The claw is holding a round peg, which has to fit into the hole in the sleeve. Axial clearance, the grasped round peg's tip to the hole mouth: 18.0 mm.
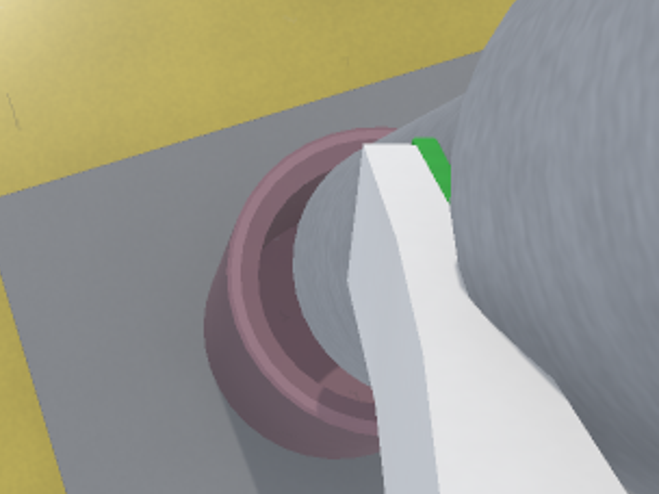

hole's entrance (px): (385, 277)
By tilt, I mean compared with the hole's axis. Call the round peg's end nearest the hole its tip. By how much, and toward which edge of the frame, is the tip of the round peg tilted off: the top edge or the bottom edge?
7° toward the top edge
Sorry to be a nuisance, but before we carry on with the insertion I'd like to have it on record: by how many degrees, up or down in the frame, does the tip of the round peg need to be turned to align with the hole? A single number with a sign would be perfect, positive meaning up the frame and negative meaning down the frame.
-7°
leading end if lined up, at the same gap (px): (418, 244)
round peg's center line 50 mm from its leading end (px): (649, 226)
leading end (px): (426, 266)
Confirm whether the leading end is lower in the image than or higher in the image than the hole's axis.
lower
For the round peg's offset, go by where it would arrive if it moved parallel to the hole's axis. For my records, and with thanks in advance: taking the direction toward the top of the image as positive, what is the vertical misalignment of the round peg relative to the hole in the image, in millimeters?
-1.9 mm
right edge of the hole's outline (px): (512, 275)
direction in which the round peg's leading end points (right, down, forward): [0.02, 0.14, 0.99]
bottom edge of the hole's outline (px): (393, 402)
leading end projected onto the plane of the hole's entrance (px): (391, 296)
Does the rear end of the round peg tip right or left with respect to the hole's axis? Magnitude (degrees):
right, 3 degrees
